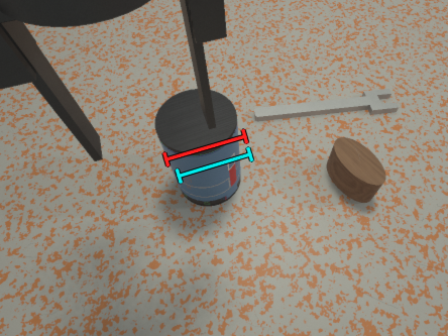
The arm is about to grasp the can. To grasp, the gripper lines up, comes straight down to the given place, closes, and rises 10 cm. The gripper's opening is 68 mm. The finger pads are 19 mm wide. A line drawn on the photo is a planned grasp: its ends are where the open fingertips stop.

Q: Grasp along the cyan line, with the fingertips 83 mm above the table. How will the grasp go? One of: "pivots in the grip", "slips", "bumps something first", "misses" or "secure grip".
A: slips
